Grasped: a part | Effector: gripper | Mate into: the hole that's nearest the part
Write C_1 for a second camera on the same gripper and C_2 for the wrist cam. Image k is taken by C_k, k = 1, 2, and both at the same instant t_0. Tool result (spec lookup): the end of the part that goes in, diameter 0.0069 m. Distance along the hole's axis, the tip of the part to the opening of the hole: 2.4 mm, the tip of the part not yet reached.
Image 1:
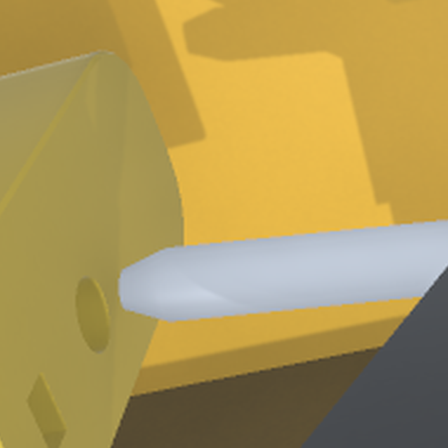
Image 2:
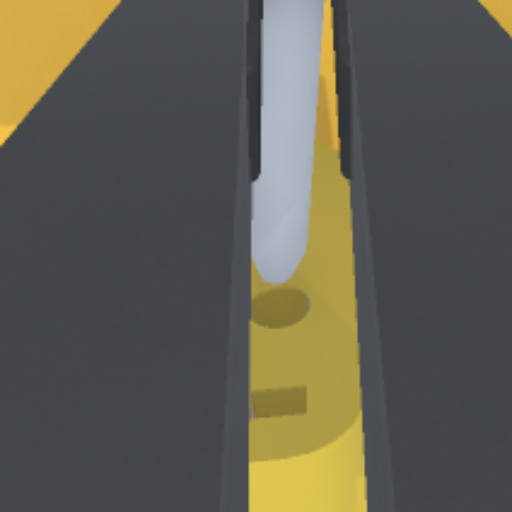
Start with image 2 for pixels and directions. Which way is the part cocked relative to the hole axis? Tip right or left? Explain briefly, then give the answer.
Tip at (275, 272)
30 mm back along its center line: (288, 57)
If it were straight, that would be at (243, 57)
The difference has a component of 44.2 px right
At about 9.19 px/mm, that's 44.2 / 9.19 = 4.8 mm
Its tail end leans asin(4.8 / 30) = 9° that way, so its tip points left
So: left
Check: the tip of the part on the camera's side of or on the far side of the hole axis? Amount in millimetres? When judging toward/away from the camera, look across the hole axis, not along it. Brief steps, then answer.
Image 2: tip at (275, 272), hole at (279, 306)
Image 1: tip at (125, 288), hole at (93, 314)
Let g be the gap along the axis, d the offset away from image 2's camera, and s the offset to the right in image 2
s ≈ 0.2 mm
In image 2 it looks 3.9 mm out along the axis: 0.76 g + 0.65 d = 3.9
In image 1 it looks -1.6 mm across the axis (down is positive): -0.56 d + 0.83 s = -1.6
Solving: g = 2.4 mm, d = 3.2 mm
So: 3.2 mm to the far side
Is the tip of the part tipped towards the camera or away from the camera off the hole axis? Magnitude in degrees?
1° away
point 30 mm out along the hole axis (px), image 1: (403, 236)
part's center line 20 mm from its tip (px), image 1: (335, 268)
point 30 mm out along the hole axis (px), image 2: (247, 91)
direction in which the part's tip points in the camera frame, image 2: [-0.06, 0.89, 0.45]
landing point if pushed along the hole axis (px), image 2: (278, 288)
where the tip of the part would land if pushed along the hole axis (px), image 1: (101, 295)
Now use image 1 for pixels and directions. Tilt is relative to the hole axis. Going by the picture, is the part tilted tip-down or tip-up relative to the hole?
tip-up
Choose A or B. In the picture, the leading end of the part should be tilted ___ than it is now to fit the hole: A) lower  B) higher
A
